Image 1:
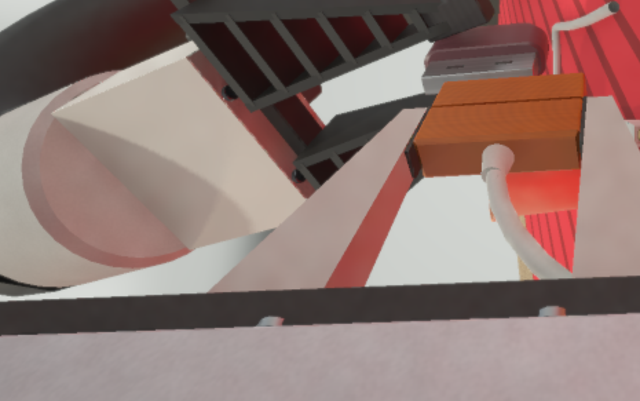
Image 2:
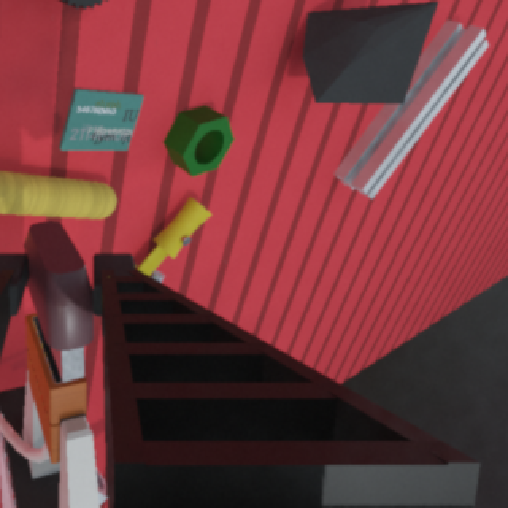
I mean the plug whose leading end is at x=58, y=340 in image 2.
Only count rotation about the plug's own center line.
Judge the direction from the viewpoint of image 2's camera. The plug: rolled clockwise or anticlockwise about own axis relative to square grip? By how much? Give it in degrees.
17.6° anticlockwise
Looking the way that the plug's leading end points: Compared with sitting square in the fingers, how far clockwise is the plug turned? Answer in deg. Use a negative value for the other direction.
-17.6
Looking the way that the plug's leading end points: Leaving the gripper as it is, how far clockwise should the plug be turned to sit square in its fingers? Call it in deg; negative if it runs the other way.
17.6
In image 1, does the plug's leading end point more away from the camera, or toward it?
toward
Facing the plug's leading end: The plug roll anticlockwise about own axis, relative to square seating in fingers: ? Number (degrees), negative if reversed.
-17.6
